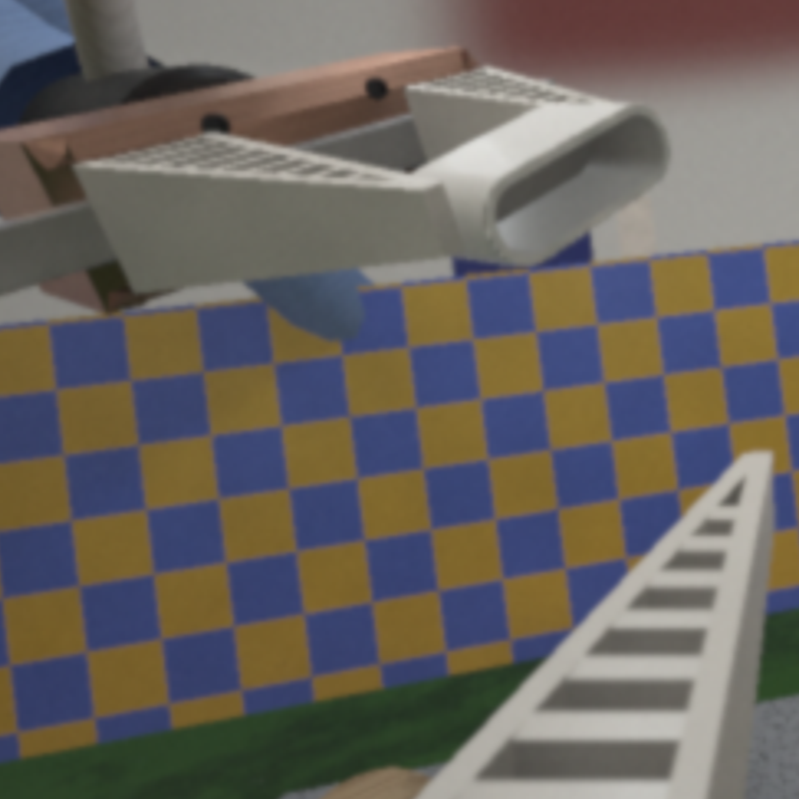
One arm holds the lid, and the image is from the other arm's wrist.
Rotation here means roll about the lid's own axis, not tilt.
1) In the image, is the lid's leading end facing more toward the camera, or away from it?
toward
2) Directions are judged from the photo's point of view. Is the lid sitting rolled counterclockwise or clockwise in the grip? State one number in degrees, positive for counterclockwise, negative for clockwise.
+8.9
